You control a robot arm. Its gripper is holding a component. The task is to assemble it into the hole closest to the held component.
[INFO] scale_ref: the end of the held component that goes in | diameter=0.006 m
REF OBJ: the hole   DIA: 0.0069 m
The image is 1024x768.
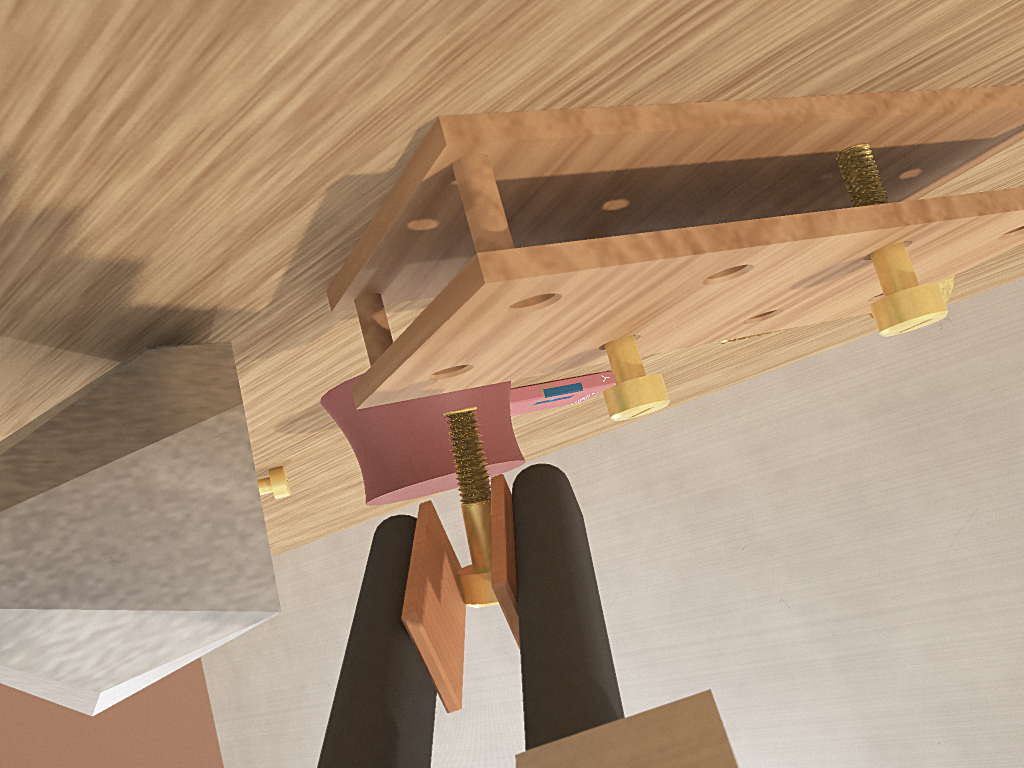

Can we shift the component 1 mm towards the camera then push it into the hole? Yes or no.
No. That move goes the wrong way. Tilt the component's back end 4° right and 10° towards the camera, pivoting on its tip. Move the component 1 mm away from the camera. Then guide it straight in.
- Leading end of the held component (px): [459, 409]
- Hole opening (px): [450, 372]
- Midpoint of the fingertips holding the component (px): [478, 529]
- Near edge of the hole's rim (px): [449, 368]
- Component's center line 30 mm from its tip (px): [493, 583]
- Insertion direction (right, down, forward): [-0.26, -0.95, 0.17]
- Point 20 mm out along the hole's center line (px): [480, 485]
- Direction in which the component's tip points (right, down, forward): [-0.19, -0.98, -0.01]
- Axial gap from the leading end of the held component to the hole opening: 7 mm
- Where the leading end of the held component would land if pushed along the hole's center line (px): [449, 371]
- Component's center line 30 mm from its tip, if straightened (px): [506, 583]
